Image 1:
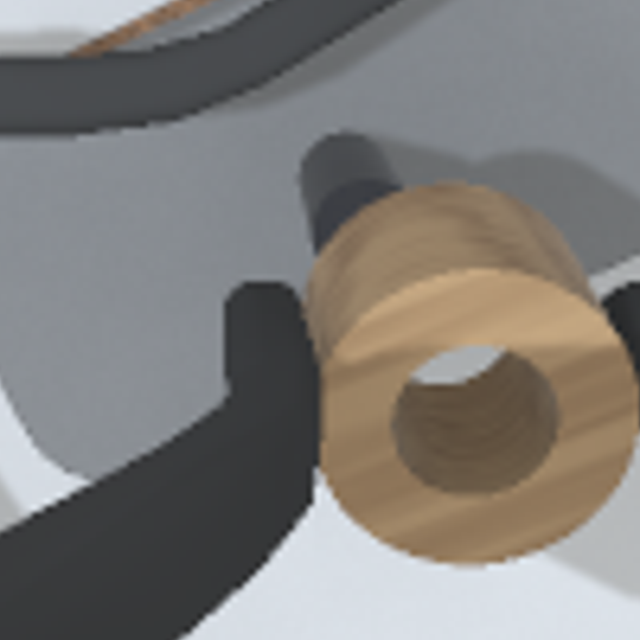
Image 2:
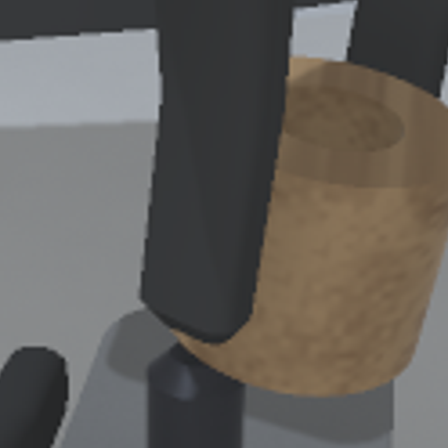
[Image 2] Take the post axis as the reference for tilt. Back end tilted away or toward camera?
toward
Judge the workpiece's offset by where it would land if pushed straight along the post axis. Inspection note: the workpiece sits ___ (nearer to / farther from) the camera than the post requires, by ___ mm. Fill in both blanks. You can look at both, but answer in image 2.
Farther from, 2.0 mm
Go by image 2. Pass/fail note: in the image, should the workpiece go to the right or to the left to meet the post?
To the left
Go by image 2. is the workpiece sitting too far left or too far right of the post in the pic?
too far right
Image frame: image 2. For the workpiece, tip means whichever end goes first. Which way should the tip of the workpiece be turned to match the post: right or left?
Right
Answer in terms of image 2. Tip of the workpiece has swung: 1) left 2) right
1
